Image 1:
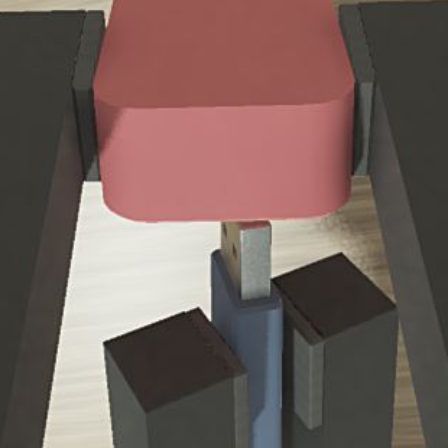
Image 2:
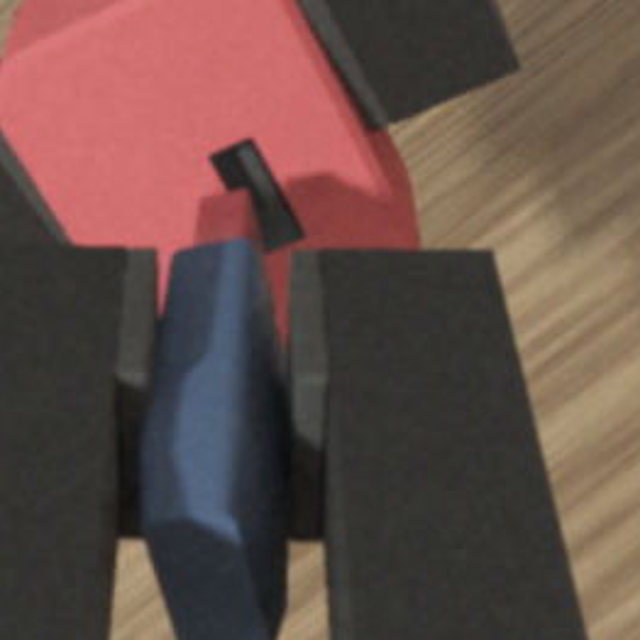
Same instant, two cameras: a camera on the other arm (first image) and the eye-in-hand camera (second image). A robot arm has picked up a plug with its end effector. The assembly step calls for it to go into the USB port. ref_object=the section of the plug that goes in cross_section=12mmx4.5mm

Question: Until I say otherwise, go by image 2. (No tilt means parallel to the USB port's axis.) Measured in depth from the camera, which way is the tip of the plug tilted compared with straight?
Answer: Away from the camera

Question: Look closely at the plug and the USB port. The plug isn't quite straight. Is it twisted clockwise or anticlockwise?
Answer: clockwise

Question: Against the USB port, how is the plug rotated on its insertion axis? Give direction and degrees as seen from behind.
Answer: Clockwise 13°

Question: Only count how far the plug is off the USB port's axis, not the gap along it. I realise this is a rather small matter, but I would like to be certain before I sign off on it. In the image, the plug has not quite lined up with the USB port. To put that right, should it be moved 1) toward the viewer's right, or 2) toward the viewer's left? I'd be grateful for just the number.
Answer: 1

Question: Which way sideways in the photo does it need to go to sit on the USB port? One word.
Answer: right

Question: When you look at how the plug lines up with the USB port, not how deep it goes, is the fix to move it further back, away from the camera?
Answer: Yes

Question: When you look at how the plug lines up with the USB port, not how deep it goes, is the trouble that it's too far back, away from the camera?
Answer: No

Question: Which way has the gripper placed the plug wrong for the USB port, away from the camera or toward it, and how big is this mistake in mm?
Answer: Toward the camera, 1.1 mm.

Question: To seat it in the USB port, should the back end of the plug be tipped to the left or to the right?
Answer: right

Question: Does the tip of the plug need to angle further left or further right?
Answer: Further left

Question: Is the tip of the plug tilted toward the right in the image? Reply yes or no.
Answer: yes

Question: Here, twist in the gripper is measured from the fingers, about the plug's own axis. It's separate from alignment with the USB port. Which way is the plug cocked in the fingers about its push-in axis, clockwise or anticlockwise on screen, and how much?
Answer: anticlockwise, 14°

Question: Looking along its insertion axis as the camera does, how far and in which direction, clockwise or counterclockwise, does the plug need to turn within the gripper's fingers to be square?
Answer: It needs to turn 14° clockwise in the fingers.
